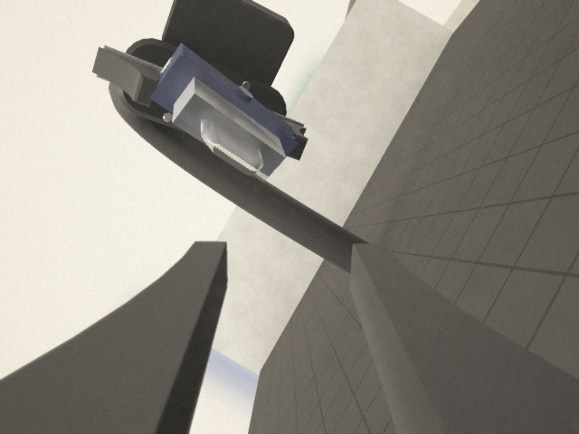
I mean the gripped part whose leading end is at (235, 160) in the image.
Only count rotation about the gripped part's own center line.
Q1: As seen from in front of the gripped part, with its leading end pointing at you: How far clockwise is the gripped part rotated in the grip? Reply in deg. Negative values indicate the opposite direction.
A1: 15
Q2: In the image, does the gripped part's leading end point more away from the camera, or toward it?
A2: Toward
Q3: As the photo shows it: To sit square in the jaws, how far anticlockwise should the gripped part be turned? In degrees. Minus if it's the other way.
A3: 15
